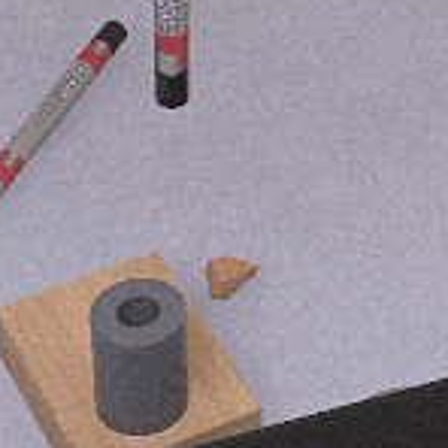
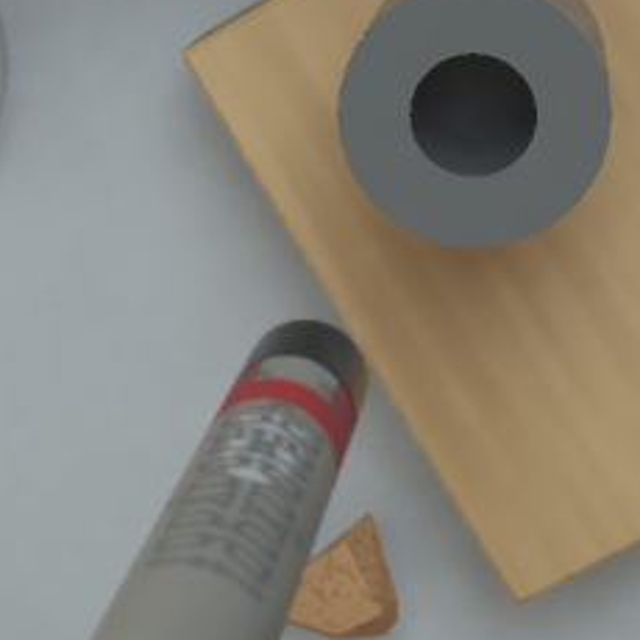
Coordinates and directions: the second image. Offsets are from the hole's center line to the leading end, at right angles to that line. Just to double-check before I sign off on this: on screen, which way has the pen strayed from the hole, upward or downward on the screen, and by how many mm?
Downward, 9.6 mm

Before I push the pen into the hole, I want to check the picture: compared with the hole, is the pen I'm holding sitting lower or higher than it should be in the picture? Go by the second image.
lower

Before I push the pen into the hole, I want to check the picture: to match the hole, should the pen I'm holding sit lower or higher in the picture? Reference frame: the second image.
higher

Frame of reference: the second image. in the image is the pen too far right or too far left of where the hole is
too far left

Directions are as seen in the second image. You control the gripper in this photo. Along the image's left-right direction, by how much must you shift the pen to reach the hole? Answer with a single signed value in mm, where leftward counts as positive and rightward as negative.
-9.4 mm
